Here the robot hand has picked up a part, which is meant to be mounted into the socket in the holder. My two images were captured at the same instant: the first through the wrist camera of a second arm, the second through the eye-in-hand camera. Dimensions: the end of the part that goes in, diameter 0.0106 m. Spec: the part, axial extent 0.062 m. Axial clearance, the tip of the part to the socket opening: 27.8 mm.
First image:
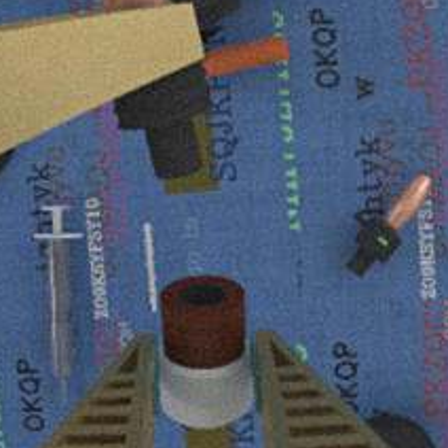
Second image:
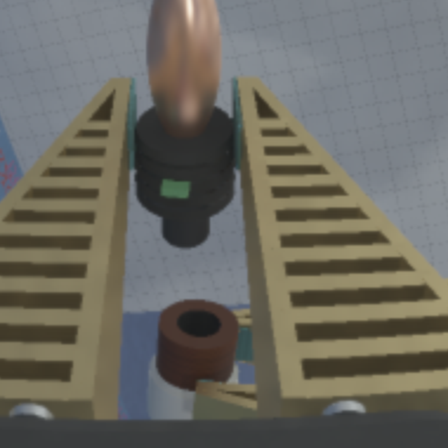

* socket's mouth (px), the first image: [202, 294]
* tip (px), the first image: [179, 171]
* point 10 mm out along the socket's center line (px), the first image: [200, 254]
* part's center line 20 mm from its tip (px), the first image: [157, 82]
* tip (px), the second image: [185, 233]
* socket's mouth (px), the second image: [199, 323]
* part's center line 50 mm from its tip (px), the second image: [183, 35]
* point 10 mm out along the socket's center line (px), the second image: [202, 290]
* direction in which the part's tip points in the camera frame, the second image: [0.00, 0.87, 0.49]
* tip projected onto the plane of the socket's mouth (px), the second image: [177, 329]
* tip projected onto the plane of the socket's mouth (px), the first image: [185, 285]
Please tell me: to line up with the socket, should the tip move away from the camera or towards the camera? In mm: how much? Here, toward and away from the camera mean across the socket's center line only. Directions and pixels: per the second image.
away, 3.4 mm
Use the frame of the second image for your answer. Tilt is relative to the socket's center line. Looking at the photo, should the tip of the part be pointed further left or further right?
It should be pointed further left.
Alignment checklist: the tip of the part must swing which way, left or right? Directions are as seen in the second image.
left
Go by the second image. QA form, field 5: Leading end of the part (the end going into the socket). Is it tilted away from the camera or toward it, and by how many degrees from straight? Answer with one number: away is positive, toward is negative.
10°
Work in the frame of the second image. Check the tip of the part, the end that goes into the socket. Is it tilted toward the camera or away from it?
Away from it
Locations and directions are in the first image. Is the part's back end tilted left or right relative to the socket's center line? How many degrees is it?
left, 10°
